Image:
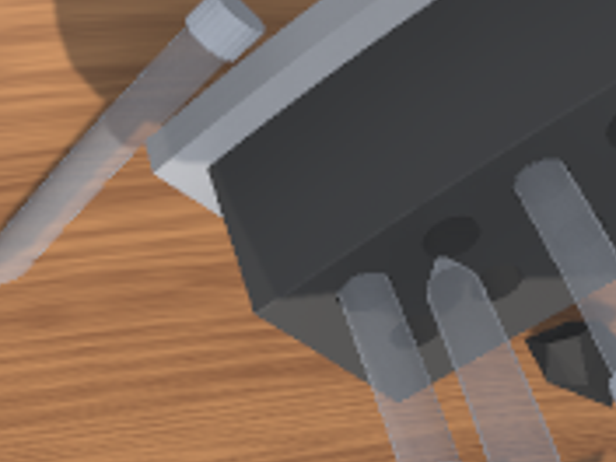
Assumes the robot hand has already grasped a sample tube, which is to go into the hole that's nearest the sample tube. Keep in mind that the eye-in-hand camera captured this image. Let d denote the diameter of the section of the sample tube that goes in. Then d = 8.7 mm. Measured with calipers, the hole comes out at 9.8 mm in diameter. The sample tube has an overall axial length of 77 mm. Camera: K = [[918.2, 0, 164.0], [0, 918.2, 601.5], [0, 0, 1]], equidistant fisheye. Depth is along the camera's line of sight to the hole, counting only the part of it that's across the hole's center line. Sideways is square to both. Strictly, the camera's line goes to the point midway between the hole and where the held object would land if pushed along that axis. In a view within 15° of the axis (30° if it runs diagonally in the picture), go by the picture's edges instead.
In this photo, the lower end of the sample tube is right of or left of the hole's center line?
left
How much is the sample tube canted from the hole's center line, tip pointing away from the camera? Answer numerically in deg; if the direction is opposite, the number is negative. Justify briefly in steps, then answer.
If it were straight, the sample tube would be seen about 54° from end-on
It's seen about 36° from end-on
Its rear end leans 54 - 36 = 18° toward the camera, so its tip points away from the camera
Answer: 18
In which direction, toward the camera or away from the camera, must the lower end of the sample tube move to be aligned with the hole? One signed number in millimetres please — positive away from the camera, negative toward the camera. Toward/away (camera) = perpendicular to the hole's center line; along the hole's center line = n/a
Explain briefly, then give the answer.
Tip at [441, 262], hole at [451, 237]
Gap along the axis ≈ 0.4 mm
Pushed straight in, it lands at [440, 260]
Its miss has a component of 16.1 px away from the camera
Scale that way ≈ 3.84 px/mm
Offset = 16.1 / 3.84 = 4.2 mm
Answer: -4.2
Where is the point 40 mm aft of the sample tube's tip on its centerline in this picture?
[513, 434]
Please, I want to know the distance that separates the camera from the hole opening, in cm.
14.7 cm
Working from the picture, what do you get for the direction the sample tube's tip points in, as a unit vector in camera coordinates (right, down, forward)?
[-0.02, -0.81, 0.59]
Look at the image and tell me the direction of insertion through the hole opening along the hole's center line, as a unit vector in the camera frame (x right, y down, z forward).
[-0.18, -0.91, 0.36]
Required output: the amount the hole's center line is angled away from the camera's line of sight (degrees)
52°
